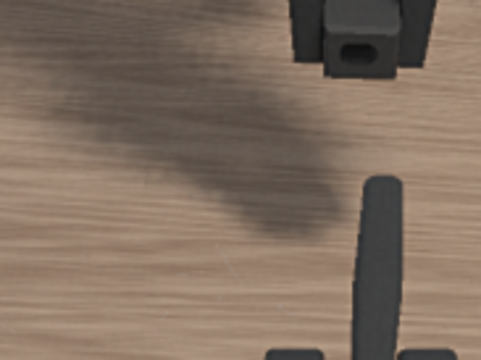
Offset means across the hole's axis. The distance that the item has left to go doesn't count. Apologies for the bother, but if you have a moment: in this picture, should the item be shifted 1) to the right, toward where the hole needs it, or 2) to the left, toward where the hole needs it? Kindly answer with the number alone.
2

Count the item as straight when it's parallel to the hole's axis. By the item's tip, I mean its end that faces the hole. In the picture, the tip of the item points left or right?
right

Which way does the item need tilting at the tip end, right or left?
Left

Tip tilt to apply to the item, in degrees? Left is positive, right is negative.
+3°

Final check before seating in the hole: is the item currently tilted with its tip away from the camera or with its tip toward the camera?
It is tilted with its tip 13° away from the camera.

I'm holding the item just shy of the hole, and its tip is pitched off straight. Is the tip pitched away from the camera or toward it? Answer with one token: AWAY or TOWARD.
AWAY

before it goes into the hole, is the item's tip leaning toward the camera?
no
